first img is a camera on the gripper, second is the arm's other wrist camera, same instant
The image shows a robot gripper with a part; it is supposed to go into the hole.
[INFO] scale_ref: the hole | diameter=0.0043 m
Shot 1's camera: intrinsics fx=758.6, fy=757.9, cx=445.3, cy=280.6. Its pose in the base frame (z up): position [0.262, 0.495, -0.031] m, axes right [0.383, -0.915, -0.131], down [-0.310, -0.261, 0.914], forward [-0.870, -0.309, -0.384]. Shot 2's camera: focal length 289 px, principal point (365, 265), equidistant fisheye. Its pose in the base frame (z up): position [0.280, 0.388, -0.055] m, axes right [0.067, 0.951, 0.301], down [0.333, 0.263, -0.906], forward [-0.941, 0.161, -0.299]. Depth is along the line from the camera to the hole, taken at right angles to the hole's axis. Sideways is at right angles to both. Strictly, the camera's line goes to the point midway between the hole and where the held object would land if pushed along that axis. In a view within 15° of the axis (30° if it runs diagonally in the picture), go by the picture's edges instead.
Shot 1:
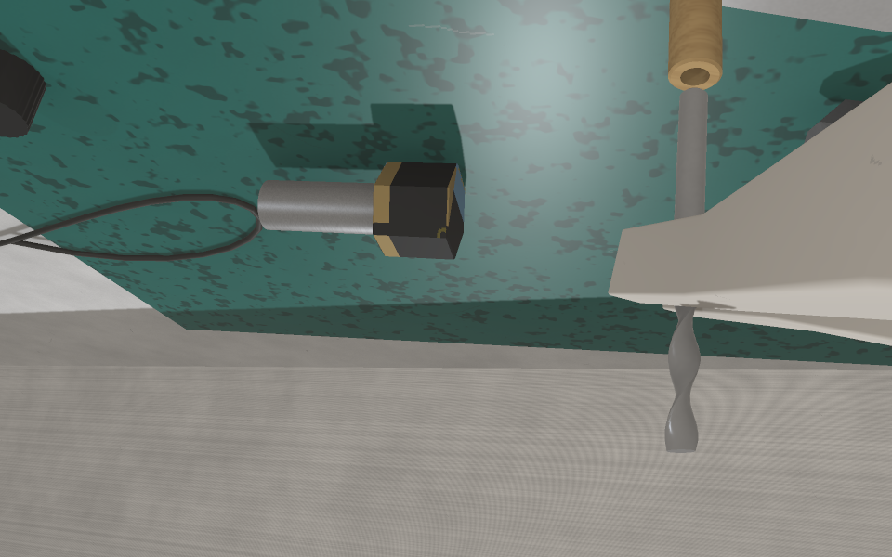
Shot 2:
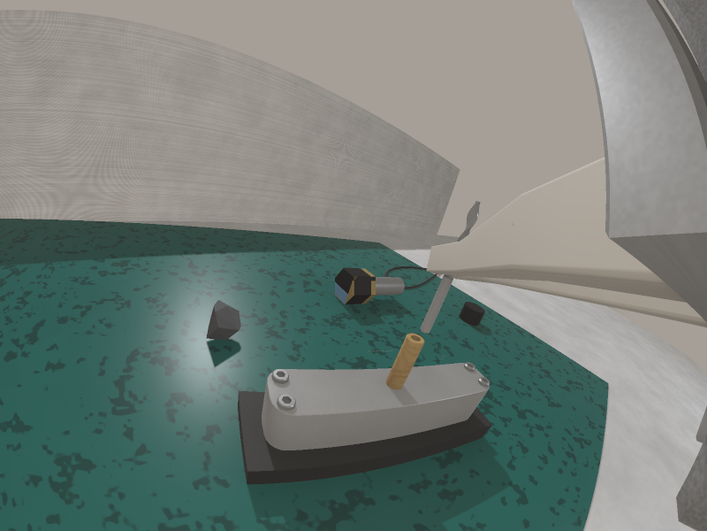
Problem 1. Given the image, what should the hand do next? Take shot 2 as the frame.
Move the part 0.0019 m to the left and 0.0007 m away from the viewer. Then guide it straight in.
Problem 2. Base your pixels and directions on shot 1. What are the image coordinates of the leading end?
(693, 94)
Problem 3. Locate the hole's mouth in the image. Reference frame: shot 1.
(694, 76)
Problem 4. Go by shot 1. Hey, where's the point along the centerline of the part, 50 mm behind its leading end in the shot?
(681, 429)
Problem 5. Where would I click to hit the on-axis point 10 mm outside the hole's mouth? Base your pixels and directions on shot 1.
(694, 131)
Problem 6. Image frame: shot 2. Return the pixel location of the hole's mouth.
(415, 338)
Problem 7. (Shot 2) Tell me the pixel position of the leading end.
(424, 331)
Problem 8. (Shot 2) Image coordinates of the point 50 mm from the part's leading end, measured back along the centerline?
(475, 208)
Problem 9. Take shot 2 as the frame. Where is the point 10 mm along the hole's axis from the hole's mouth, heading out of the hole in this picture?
(425, 317)
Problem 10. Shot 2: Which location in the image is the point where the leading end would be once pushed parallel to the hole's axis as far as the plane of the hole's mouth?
(419, 340)
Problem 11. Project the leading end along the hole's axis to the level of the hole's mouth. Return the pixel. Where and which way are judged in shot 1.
(693, 68)
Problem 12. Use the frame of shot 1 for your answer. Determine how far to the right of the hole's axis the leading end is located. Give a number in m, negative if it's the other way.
-0.0002
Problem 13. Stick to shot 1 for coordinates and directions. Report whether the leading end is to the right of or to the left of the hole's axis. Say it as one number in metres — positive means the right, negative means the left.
-0.0002
